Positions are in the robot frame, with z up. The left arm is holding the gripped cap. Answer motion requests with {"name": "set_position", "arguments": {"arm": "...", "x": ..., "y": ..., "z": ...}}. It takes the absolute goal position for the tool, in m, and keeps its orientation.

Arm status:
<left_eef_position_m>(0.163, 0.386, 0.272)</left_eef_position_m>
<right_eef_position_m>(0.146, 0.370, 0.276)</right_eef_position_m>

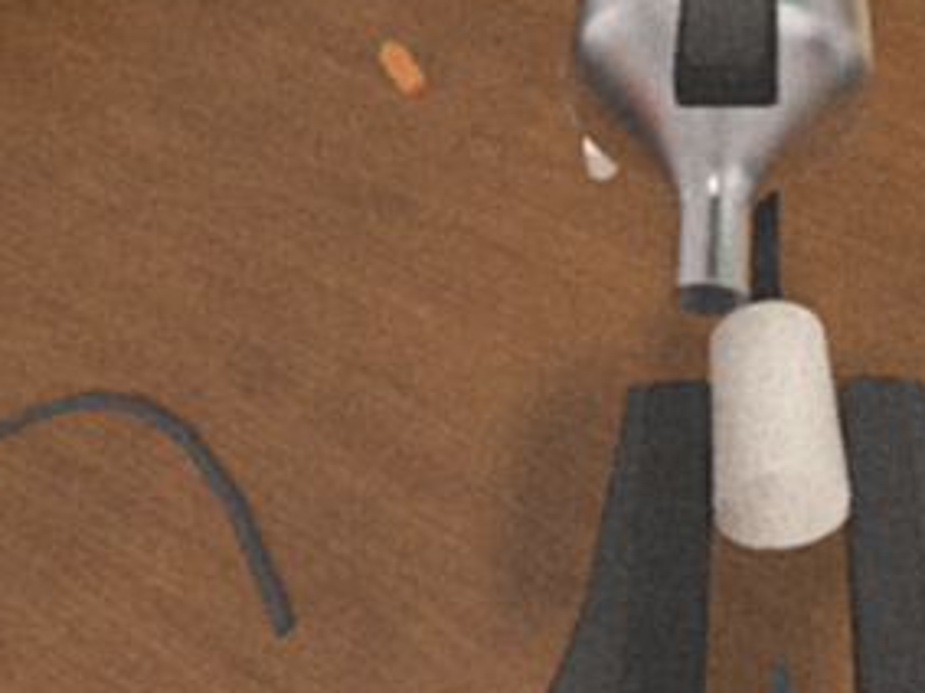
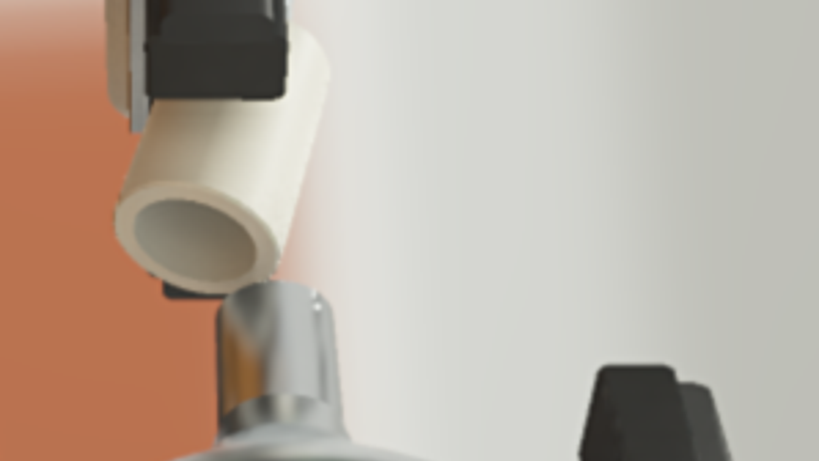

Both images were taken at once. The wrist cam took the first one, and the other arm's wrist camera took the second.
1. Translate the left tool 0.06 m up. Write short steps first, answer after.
Now at (0.163, 0.386, 0.272)
Move by (0.000, 0.000, 0.060)
x: 0.163 + 0.000 = 0.163
y: 0.386 + 0.000 = 0.386
z: 0.272 + 0.060 = 0.332
Answer: {"name": "set_position", "arguments": {"arm": "left", "x": 0.163, "y": 0.386, "z": 0.332}}
